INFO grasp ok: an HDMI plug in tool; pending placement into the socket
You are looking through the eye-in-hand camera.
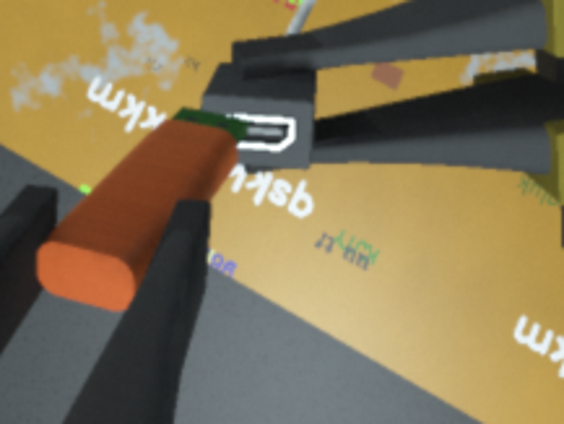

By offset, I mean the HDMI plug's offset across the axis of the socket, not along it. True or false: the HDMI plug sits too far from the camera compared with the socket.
False

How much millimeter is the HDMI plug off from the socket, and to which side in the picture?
8.4 mm to the left

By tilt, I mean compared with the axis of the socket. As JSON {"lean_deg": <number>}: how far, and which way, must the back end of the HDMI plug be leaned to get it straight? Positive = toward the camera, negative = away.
{"lean_deg": 10.0}

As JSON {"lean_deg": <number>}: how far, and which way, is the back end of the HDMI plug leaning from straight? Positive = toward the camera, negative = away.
{"lean_deg": -10.0}

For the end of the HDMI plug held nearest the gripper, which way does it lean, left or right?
left
